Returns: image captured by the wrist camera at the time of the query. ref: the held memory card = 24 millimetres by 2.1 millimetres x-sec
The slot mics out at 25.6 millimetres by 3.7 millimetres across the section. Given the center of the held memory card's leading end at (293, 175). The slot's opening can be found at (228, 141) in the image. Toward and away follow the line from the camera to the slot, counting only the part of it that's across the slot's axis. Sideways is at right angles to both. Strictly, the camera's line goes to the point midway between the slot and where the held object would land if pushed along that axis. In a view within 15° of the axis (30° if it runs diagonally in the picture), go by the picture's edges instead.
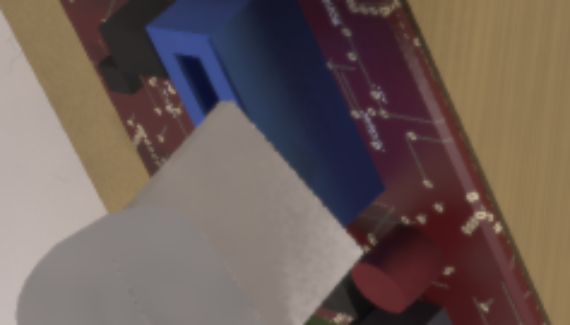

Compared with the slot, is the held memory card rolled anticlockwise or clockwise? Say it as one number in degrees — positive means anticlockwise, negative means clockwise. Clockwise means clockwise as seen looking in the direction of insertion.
14
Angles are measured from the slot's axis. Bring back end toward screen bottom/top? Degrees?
Toward screen top, 6°
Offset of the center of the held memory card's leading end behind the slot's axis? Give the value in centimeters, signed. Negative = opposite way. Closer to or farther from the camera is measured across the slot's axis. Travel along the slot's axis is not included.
-0.93
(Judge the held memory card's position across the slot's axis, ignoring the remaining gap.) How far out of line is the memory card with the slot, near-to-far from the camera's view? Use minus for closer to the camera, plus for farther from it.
-9.3 mm
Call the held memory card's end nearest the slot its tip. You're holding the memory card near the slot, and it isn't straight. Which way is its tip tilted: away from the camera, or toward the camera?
toward
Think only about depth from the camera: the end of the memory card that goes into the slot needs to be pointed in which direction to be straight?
Away from the camera
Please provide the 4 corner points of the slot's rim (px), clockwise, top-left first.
(176, 56), (198, 59), (279, 225), (257, 219)
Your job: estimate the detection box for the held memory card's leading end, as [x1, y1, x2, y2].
[221, 99, 364, 251]
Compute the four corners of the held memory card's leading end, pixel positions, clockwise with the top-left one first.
(221, 100), (232, 99), (364, 251), (352, 250)
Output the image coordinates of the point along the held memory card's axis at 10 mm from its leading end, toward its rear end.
(241, 235)
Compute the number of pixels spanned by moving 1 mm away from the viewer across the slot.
4.0
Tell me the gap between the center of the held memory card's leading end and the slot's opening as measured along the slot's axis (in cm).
0.25 cm
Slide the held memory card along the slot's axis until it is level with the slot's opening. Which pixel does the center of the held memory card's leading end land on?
(307, 163)
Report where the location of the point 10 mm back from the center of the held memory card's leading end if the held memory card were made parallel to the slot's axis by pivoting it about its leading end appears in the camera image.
(235, 227)
